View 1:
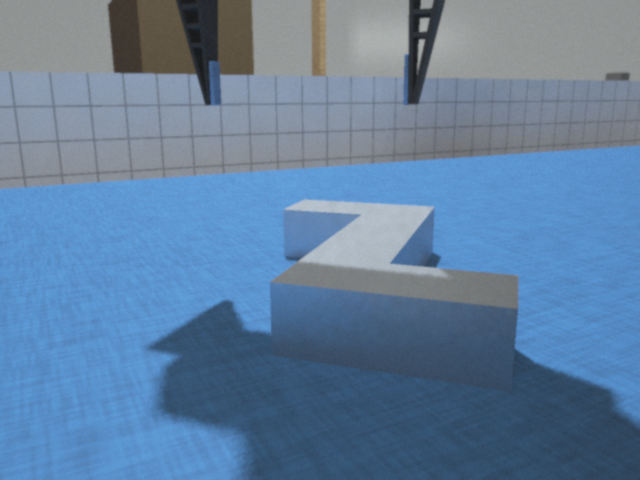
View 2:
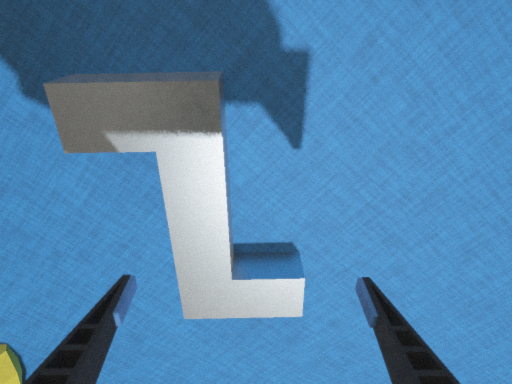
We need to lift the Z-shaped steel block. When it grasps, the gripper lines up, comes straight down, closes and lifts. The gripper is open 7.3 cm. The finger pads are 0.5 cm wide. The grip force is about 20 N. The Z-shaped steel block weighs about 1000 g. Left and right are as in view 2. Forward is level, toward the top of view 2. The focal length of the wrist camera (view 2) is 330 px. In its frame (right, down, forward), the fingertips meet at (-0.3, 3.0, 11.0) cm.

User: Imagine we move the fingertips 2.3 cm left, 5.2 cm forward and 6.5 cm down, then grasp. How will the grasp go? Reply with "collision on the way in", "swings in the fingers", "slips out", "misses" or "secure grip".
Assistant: collision on the way in
